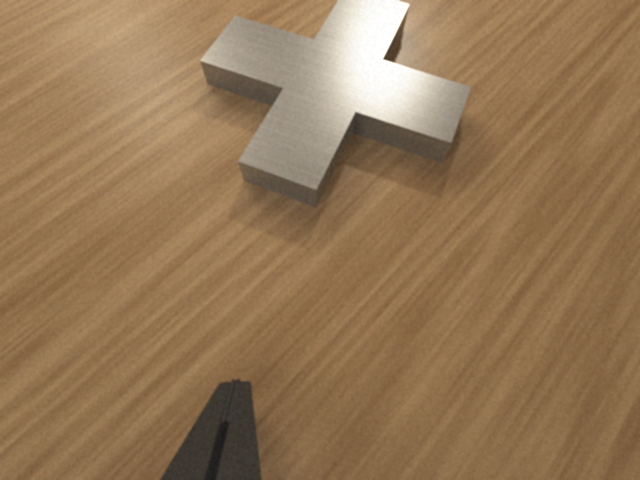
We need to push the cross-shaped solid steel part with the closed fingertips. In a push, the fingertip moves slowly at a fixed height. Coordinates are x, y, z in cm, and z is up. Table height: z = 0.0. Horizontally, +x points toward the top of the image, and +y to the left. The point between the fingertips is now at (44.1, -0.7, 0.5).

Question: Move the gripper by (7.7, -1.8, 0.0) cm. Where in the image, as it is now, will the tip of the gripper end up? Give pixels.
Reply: (311, 143)

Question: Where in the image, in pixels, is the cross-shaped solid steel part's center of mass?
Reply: (333, 85)

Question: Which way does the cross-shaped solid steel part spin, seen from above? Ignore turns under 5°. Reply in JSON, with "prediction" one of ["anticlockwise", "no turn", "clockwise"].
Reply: {"prediction": "no turn"}
